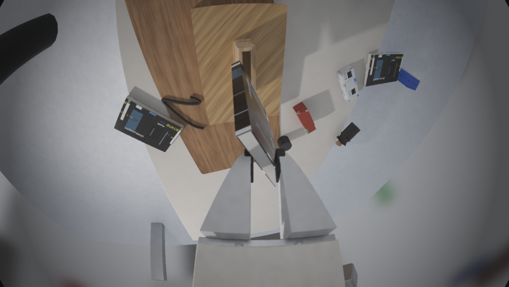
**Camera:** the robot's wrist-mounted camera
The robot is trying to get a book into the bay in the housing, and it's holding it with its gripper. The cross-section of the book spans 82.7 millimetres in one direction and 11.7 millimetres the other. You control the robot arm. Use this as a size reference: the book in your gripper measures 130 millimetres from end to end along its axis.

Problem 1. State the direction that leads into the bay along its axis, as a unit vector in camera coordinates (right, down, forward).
[-0.22, -0.70, 0.68]
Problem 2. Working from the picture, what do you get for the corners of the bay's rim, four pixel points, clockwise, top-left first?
[242, 51], [252, 50], [252, 104], [244, 105]
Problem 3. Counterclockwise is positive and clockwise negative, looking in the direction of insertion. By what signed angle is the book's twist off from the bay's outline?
+24°
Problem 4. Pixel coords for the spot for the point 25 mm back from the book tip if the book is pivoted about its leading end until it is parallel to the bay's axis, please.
[253, 96]
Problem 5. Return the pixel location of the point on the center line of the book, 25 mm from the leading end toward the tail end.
[251, 96]
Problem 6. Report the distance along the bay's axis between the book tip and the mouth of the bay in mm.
Hard to tell at this size: about 0 to 21 mm. A closer look would help.
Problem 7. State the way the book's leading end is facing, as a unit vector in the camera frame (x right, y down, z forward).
[-0.12, -0.72, 0.68]
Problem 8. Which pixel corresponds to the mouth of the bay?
[247, 79]
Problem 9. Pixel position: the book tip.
[249, 87]
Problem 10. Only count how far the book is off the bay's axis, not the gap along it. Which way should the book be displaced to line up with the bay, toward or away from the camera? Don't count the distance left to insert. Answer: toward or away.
toward
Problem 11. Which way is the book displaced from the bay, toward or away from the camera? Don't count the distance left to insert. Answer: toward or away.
away
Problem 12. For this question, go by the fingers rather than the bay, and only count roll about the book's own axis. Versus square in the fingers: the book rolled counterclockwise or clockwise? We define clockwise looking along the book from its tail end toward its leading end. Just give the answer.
Counterclockwise
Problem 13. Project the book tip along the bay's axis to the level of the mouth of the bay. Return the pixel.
[247, 83]
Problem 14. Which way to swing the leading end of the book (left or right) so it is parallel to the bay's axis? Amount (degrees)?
5 degrees left
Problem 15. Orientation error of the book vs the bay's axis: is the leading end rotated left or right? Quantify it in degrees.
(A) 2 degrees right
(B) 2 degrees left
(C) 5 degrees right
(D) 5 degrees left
C
